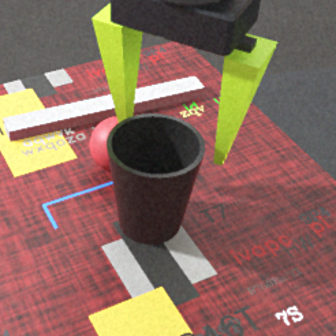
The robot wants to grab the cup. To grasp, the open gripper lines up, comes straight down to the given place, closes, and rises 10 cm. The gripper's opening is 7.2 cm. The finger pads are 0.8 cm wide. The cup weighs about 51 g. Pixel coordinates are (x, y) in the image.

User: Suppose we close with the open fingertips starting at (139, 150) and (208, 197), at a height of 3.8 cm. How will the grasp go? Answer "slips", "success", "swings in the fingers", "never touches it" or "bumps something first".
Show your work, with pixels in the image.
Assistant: Way in: clear.
The fingers overlap it by 4.2 cm from their tips.
Width at the pads: 6.3 cm
Once gripped, the pads press on it about 20° from head-on.
Weight: about 51 g
Center of mass: (152, 186), 2.2 cm horizontally from the middle of where it's gripped
The pads can hold that.
Answer: success
